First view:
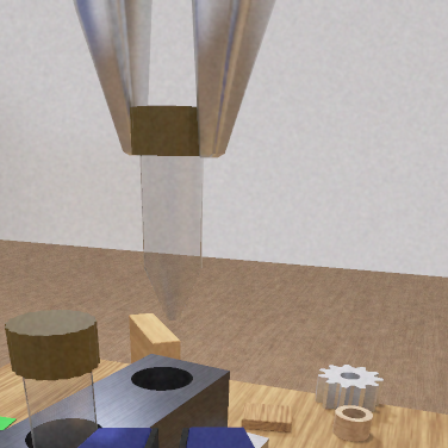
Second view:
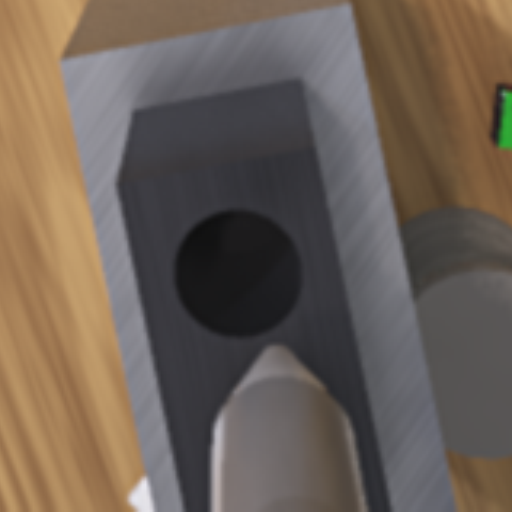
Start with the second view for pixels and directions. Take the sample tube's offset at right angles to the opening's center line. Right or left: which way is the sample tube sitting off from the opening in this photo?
right
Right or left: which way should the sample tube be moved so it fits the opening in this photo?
left
